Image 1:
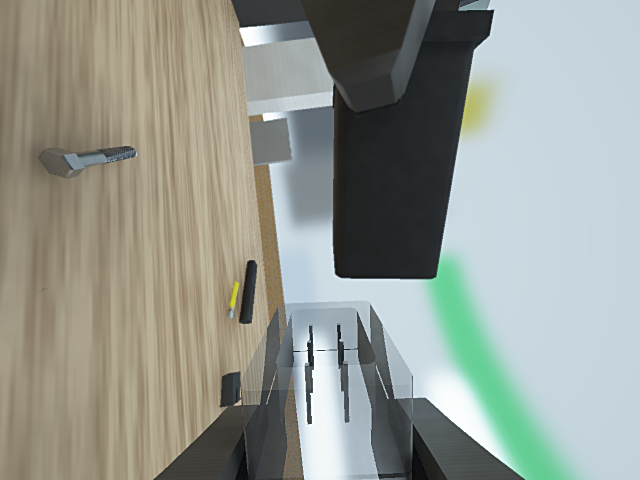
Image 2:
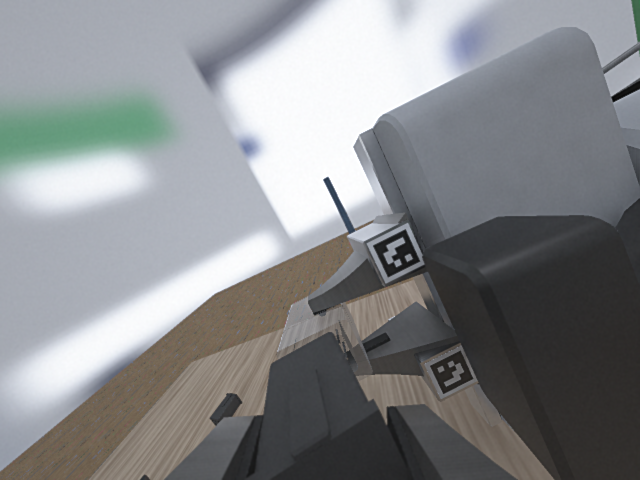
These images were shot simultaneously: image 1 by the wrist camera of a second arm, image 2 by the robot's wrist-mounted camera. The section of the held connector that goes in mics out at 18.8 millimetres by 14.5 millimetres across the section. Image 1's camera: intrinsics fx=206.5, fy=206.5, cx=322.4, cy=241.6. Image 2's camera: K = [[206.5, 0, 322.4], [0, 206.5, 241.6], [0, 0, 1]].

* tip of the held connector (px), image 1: (373, 256)
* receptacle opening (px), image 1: (324, 330)
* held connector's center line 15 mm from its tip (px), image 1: (379, 169)
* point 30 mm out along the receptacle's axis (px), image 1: (318, 166)
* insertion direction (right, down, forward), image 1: [0.04, 0.99, 0.11]
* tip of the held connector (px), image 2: (312, 369)
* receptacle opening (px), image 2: (325, 363)
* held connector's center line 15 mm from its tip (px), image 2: (320, 414)
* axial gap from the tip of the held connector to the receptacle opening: 0.0137 m
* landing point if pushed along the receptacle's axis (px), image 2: (312, 340)
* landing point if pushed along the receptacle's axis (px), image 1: (373, 328)
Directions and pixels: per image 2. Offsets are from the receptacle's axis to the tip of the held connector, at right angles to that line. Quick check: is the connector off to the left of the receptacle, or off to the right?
It's off to the left.
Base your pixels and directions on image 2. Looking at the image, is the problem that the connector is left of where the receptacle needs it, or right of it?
It's left of it.
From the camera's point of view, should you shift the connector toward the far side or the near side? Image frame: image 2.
The far side
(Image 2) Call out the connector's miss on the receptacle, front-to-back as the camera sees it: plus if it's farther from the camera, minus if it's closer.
-8.4 mm
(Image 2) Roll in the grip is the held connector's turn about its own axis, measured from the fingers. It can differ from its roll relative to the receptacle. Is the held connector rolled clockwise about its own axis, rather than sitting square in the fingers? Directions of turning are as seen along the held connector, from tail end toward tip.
no
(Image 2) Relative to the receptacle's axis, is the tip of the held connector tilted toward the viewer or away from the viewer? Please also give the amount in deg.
away, 6°
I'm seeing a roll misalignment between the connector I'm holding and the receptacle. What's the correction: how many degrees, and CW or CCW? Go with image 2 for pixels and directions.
2° CCW
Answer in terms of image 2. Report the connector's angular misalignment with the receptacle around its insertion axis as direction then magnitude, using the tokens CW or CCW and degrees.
CW 2
